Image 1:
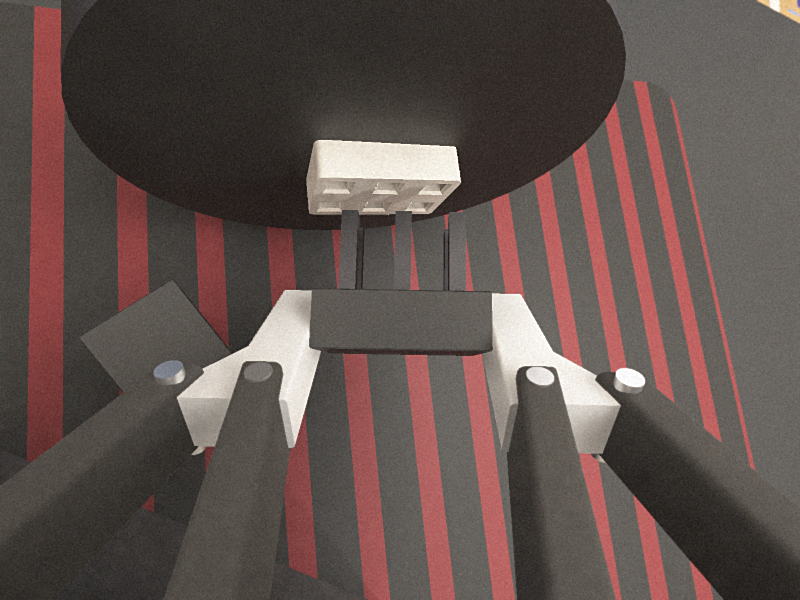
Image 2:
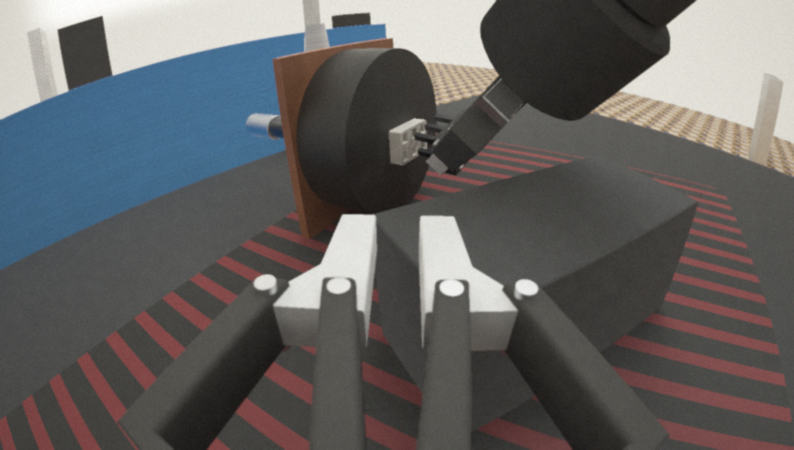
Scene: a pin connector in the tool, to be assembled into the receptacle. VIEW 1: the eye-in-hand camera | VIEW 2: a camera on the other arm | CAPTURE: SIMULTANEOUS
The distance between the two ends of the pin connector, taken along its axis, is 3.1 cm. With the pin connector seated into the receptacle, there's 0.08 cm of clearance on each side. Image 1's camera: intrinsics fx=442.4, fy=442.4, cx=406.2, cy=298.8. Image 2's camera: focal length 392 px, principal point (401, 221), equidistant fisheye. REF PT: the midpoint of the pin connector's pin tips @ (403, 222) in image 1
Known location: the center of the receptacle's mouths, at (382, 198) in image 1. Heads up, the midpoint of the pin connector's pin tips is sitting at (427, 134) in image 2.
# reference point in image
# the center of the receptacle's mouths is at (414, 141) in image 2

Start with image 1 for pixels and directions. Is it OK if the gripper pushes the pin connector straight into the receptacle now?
Not yet. Tilt the pin connector's back end 8° right, pivoting on its leading end. Roll it 18° clockwise, as seen from its back end. Shift the pin connector 4.6 mm left and 4.4 mm away from the camera. Then guide it straight in.
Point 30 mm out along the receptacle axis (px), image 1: (395, 315)
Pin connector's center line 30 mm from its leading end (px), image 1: (401, 348)
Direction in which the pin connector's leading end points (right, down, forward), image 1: [0.02, -0.99, 0.16]
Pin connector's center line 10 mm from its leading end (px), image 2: (440, 136)
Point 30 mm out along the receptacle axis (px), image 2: (455, 147)
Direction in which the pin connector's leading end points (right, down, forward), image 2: [-0.78, -0.30, 0.54]
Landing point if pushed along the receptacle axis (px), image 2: (416, 132)
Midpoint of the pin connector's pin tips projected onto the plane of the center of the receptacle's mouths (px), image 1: (400, 189)
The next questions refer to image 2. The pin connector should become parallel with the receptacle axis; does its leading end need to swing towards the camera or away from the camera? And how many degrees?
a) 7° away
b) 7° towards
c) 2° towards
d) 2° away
b
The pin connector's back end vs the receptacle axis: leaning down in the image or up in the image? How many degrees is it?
Down, 4°
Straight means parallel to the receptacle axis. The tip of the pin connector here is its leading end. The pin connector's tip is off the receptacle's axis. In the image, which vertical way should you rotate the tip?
Down
